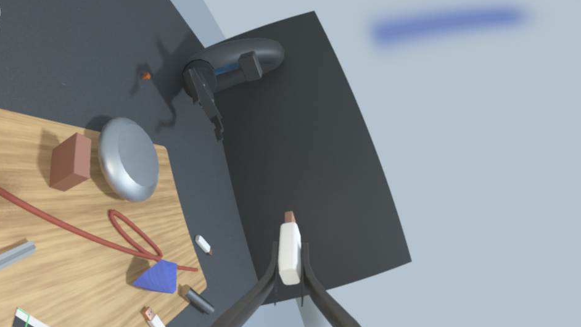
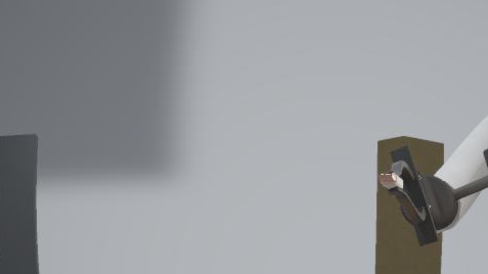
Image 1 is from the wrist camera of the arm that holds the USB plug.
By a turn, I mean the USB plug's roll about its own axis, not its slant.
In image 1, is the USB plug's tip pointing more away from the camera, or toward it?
Away
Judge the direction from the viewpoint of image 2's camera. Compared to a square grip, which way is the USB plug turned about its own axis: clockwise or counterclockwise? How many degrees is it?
Clockwise, 15°
